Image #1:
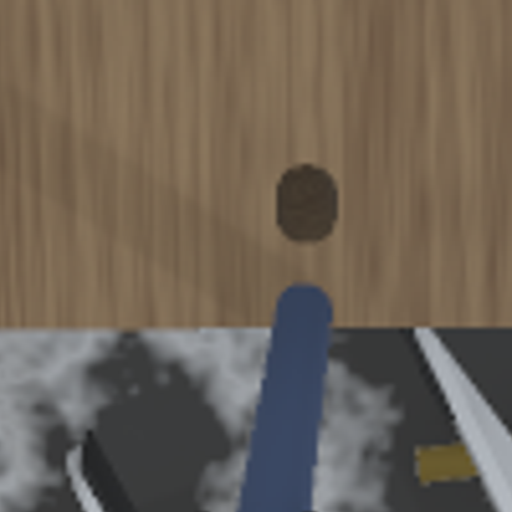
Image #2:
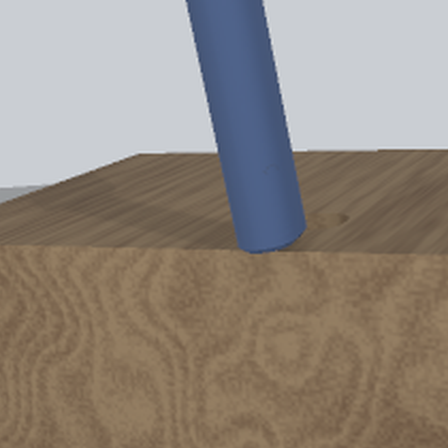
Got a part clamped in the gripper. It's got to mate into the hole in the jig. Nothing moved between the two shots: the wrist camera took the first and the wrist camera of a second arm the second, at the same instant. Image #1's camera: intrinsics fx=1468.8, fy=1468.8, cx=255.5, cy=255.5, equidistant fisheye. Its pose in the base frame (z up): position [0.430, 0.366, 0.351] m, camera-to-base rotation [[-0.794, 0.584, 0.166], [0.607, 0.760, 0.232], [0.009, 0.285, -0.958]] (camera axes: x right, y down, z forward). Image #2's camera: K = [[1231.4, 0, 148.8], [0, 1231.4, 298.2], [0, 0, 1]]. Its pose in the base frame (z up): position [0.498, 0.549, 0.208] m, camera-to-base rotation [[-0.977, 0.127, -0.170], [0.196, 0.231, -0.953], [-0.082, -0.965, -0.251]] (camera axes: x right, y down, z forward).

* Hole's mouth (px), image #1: [306, 204]
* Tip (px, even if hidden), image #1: [303, 315]
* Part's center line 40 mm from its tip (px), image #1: [278, 487]
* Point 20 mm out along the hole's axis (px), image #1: [314, 250]
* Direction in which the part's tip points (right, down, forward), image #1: [0.09, -0.39, 0.92]
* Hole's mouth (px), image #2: [315, 221]
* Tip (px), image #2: [273, 241]
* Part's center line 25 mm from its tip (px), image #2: [228, 20]
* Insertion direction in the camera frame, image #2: [0.08, 0.96, 0.25]
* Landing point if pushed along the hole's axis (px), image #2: [273, 247]
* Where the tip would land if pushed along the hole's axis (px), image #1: [303, 314]

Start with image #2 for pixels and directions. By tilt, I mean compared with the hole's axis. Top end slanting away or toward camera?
toward

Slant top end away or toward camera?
away

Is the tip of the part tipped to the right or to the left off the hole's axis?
Right

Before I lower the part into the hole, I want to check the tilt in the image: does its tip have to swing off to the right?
No

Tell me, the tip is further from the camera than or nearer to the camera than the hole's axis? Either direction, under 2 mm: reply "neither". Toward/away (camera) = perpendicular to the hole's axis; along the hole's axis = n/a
Nearer

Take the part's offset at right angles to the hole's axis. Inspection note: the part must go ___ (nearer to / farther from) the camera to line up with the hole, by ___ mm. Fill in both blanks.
Farther from, 13.2 mm

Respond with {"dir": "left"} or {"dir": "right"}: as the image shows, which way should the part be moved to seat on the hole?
{"dir": "right"}

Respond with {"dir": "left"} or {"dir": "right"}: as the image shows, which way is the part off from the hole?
{"dir": "left"}

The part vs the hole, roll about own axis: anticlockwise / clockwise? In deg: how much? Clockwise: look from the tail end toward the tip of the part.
Clockwise, 2°

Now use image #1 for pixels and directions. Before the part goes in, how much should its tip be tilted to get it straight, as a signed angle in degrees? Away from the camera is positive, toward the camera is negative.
+6°

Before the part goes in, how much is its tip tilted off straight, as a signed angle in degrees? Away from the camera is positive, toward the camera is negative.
-6°
